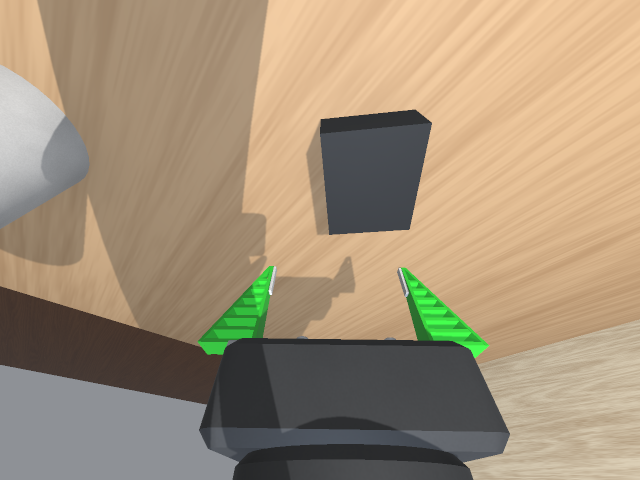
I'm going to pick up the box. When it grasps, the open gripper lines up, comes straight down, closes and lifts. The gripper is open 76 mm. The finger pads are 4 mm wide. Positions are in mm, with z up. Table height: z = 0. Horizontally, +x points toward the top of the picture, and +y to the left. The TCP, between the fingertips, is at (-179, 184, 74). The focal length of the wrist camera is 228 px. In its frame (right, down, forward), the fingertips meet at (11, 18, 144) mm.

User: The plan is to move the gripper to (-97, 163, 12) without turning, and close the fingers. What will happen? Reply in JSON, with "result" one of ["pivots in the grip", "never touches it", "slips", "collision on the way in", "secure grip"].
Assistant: {"result": "never touches it"}

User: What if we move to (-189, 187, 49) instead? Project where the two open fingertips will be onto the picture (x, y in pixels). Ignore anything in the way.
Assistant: (280, 251) and (382, 252)

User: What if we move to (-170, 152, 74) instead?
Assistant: (327, 259) and (454, 260)

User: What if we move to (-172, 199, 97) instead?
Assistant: (240, 291) and (383, 293)

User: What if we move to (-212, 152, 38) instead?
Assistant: (325, 261) and (416, 262)
